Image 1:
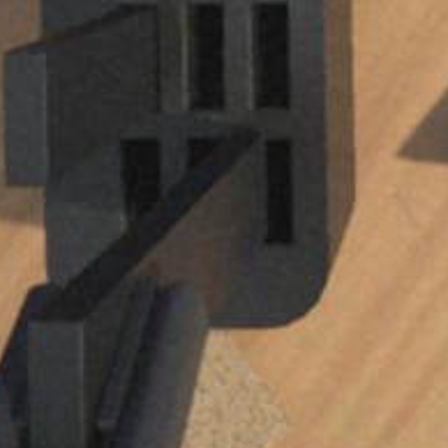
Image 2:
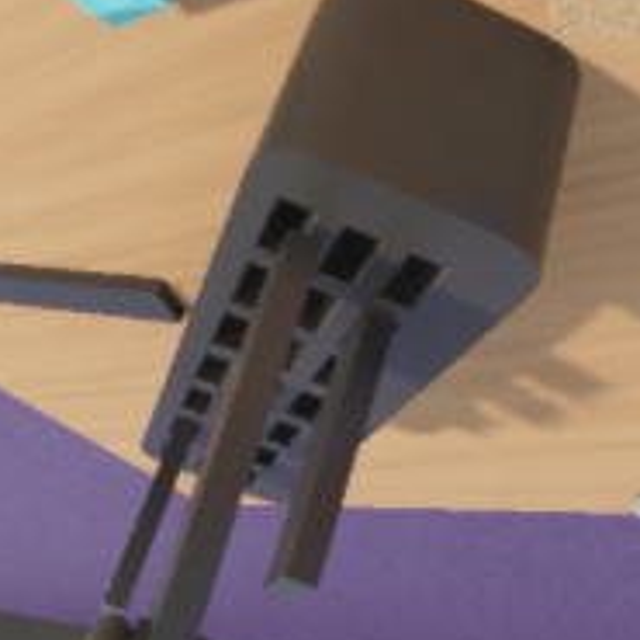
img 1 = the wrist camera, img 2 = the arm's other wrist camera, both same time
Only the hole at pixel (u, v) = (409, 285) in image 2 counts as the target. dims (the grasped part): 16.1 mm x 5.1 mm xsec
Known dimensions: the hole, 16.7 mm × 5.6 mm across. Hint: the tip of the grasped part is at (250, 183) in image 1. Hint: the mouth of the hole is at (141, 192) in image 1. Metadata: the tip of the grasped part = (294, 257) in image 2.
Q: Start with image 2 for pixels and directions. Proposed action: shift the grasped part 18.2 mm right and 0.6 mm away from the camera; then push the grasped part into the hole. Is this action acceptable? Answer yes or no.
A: Yes. It's already straight, so go ahead.
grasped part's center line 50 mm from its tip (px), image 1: (145, 306)
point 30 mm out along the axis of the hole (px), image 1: (72, 257)
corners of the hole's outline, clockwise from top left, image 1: (122, 141), (157, 140), (159, 245), (124, 245)
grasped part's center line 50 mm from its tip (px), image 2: (184, 587)
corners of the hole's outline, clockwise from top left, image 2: (411, 255), (445, 269), (407, 312), (376, 299)
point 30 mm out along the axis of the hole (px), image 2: (357, 464)
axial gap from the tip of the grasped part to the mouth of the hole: 2.2 mm
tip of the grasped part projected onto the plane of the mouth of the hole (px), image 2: (298, 246)
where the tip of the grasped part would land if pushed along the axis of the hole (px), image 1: (253, 179)
